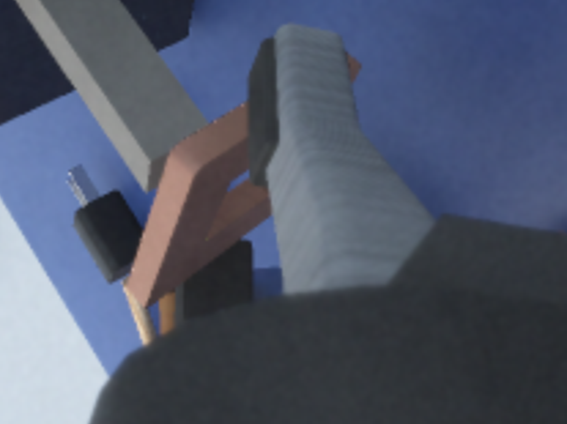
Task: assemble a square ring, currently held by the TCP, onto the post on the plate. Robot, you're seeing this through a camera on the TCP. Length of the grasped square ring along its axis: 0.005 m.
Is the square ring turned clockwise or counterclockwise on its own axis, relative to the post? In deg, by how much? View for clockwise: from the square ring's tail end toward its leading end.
13.0° clockwise

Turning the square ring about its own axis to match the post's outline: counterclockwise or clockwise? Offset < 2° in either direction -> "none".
Counterclockwise

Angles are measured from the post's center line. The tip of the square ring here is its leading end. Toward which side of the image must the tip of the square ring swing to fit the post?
Right

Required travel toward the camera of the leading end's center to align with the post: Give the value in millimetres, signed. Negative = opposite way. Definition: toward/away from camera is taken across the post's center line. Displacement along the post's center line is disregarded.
-0.1

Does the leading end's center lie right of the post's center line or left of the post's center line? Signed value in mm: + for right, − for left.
+6.0

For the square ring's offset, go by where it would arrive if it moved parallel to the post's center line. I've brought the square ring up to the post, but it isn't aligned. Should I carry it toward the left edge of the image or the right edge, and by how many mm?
The left edge, 6.0 mm

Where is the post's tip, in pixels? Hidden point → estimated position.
(178, 161)

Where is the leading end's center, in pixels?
(230, 169)

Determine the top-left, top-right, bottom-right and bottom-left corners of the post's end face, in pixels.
(150, 161), (212, 128), (204, 162), (146, 193)

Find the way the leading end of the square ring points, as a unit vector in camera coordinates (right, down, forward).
[-0.70, -0.66, 0.27]

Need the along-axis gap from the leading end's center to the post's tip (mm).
6.1

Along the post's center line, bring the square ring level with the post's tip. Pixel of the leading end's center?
(209, 140)
